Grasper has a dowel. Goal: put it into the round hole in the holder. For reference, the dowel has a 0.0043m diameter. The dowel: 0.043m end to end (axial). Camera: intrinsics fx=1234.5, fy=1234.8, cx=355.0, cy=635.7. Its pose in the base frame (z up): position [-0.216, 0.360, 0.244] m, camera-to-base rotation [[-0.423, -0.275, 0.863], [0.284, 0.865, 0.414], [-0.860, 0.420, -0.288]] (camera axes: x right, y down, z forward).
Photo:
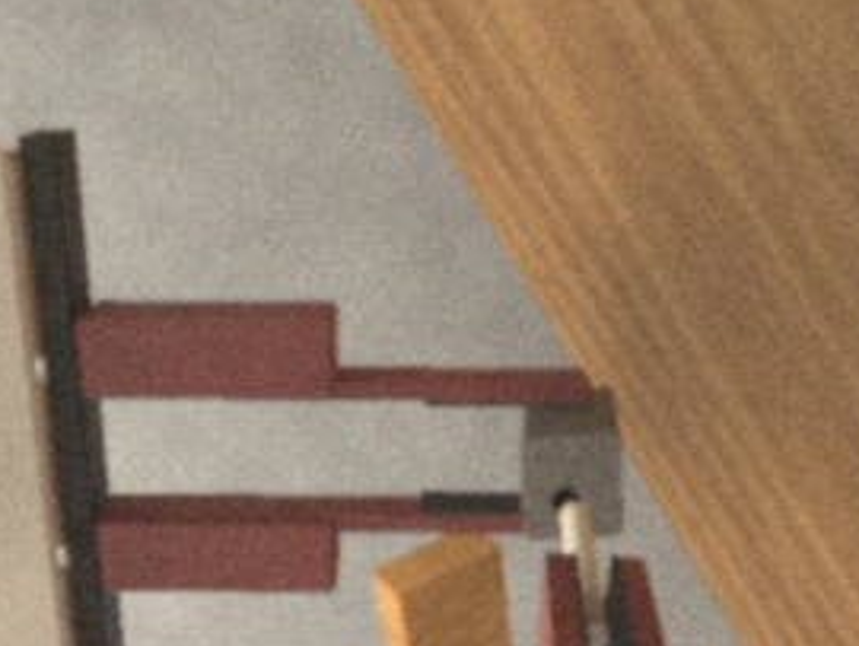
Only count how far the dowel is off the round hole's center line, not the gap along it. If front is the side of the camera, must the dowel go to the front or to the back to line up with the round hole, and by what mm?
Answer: To the back, 2.0 mm.
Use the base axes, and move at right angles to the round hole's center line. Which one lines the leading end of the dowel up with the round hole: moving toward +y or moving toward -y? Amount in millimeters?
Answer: +y, 1.7 mm
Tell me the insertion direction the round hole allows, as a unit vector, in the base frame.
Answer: [0.82, 0.01, -0.57]
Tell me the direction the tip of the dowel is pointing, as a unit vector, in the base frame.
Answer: [0.84, 0.00, -0.54]
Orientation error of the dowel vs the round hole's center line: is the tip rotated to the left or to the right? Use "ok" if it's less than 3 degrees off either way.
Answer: ok
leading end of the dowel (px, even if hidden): (575, 514)
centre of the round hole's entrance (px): (565, 500)
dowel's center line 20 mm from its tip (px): (582, 565)
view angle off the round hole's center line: 21 degrees
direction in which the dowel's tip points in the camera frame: [0.10, -0.46, 0.88]
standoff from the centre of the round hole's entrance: 11.5 mm
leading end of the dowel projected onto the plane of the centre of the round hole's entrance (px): (574, 488)
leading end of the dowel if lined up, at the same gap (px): (565, 526)
